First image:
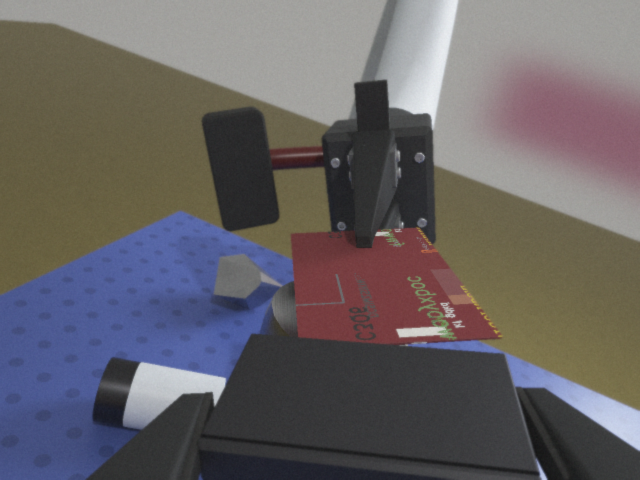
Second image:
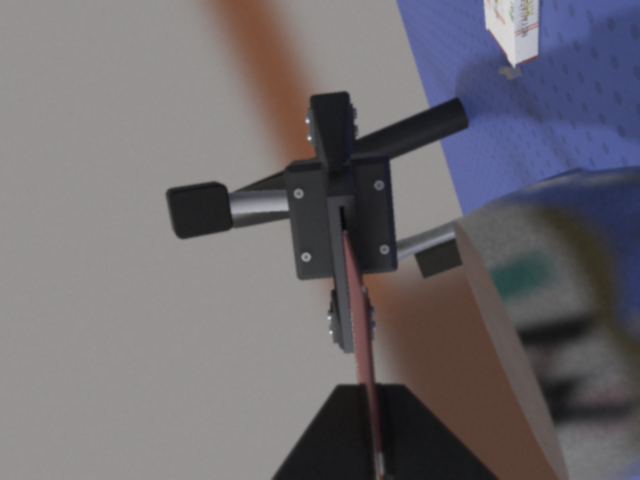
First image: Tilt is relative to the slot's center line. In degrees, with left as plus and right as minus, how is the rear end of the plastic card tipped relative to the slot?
+13°
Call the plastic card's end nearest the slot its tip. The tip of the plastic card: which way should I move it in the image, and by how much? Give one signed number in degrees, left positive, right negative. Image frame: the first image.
13°
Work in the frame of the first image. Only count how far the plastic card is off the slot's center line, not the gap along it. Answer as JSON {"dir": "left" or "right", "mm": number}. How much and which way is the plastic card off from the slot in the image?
{"dir": "right", "mm": 7.1}
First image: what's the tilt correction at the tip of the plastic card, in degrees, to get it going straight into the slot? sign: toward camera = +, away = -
-2°
